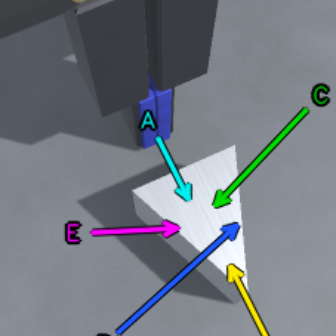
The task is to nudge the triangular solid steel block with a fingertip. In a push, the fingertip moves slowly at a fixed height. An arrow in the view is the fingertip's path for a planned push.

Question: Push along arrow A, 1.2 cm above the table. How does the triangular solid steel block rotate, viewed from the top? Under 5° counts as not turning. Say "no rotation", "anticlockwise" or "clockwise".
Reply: no rotation
